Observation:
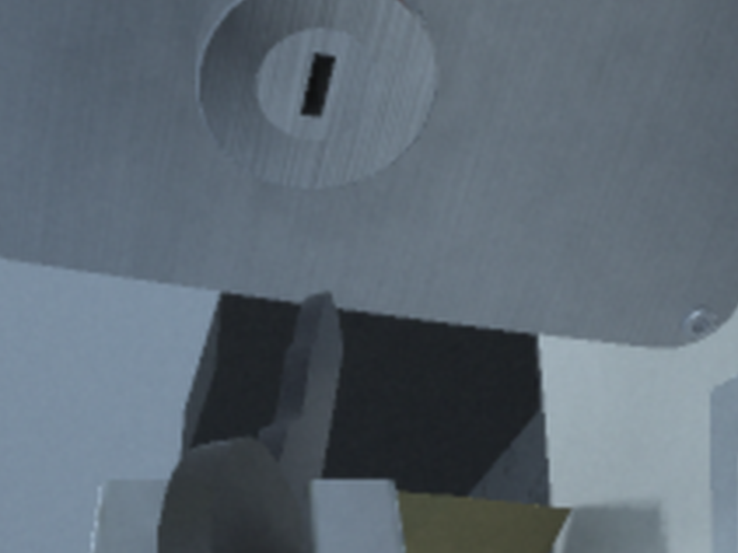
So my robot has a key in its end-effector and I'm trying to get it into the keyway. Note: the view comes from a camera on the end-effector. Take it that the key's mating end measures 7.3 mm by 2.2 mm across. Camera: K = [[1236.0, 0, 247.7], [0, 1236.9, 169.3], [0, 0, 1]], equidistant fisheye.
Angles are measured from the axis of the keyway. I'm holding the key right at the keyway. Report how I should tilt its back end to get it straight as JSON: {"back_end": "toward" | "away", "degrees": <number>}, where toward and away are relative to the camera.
{"back_end": "away", "degrees": 9.3}
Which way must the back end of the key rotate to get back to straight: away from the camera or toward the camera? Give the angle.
Away from the camera, 9.3°
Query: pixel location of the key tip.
(322, 303)
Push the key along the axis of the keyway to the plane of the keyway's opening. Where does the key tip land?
(303, 156)
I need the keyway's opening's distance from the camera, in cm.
13.4 cm
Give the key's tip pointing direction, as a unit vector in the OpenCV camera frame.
[0.15, -0.36, 0.92]
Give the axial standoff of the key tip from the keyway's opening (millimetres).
28 mm
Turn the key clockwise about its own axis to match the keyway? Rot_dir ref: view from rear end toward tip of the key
Yes
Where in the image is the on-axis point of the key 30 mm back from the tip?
(280, 496)
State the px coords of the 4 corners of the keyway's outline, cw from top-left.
(314, 52), (336, 55), (321, 117), (299, 114)
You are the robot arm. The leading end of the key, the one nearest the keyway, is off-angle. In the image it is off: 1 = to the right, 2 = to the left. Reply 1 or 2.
1
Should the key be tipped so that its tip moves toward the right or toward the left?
Its tip should move toward the left.
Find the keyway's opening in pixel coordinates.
(317, 85)
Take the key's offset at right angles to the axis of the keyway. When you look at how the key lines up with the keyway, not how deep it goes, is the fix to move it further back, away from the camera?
No
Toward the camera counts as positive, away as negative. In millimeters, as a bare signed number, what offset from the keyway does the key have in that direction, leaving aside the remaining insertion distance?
-8
